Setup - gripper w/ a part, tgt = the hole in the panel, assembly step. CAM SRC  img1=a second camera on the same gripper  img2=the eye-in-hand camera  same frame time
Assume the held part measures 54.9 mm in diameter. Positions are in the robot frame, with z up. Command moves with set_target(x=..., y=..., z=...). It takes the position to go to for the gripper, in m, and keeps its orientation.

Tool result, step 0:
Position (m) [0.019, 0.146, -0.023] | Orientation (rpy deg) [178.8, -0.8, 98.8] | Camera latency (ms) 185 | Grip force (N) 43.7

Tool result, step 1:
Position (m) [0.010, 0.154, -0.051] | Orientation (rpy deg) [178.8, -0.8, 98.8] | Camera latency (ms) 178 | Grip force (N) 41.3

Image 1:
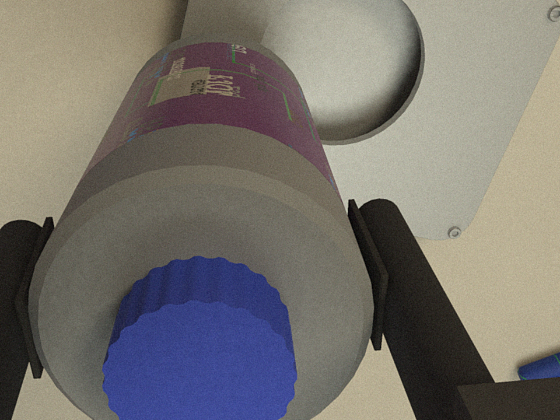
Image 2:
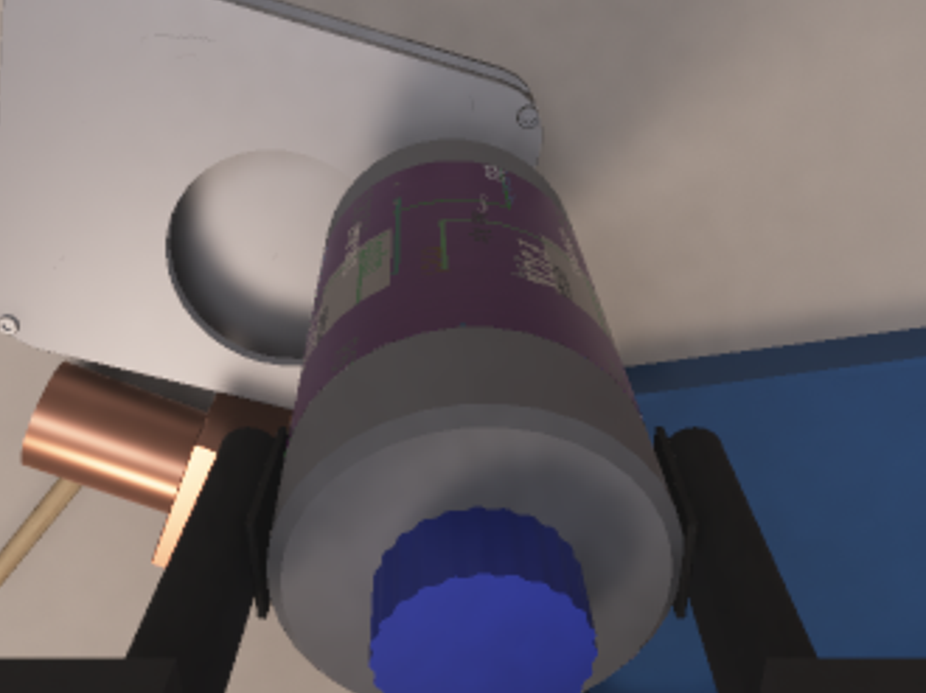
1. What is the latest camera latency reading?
178 ms

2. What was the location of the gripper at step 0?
[0.019, 0.146, -0.023]

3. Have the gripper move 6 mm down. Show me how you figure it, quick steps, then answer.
Now at [0.010, 0.154, -0.051]
Move by [0.000, 0.000, -0.006]
x: 0.010 + 0.000 = 0.010
y: 0.154 + 0.000 = 0.154
z: -0.051 - 0.006 = -0.057
Answer: set_target(x=0.010, y=0.154, z=-0.057)
